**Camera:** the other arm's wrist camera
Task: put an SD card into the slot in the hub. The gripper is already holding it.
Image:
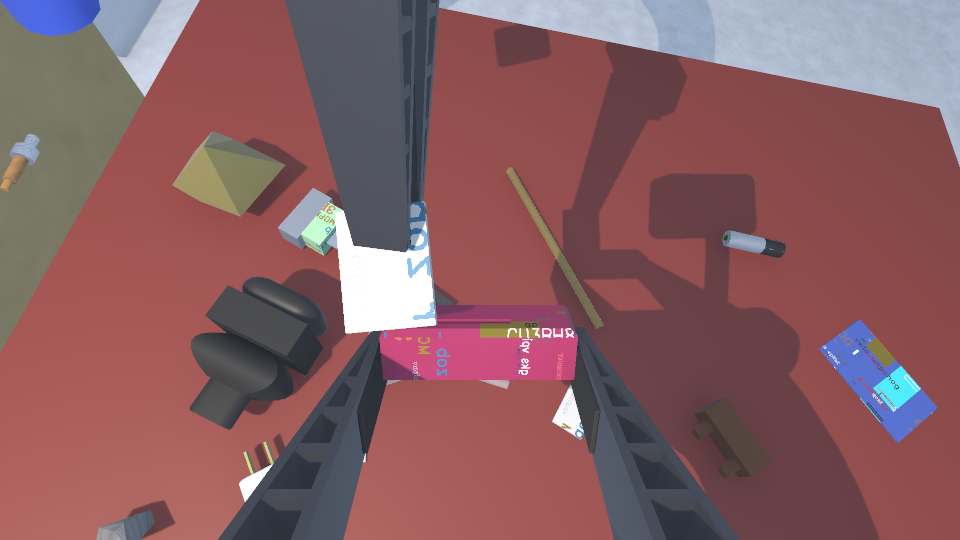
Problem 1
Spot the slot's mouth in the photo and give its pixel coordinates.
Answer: [468, 321]

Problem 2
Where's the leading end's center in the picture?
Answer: [391, 329]

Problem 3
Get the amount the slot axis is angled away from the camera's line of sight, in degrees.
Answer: 61°

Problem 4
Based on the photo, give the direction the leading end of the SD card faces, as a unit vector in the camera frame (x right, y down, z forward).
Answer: [0.10, 0.99, -0.03]

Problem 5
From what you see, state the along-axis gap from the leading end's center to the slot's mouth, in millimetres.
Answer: 4.7 mm

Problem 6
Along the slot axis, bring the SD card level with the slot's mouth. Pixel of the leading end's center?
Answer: [392, 344]

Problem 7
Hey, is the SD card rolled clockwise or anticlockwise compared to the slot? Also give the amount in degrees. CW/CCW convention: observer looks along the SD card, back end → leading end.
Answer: Clockwise, 6°

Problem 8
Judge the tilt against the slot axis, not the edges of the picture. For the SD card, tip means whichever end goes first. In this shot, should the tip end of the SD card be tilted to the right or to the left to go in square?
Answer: It should be tilted to the left.

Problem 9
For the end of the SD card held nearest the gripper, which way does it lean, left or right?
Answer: left

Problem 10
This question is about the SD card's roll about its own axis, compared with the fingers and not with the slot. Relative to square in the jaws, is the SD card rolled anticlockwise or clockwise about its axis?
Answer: Anticlockwise

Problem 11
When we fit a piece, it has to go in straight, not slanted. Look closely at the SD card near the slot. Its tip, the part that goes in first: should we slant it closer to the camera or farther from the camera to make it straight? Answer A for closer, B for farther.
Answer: B

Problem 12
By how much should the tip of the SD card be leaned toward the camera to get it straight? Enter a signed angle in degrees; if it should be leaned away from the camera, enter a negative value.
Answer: -26°

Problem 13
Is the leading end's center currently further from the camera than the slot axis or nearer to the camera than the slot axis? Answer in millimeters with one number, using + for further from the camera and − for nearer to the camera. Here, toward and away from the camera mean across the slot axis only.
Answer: -10.4

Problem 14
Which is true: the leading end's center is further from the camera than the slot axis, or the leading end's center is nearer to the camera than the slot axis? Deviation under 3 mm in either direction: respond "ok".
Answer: Nearer

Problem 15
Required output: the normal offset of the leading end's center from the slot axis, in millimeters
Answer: 23.3 mm

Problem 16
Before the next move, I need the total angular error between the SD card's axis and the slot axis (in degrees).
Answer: 26°
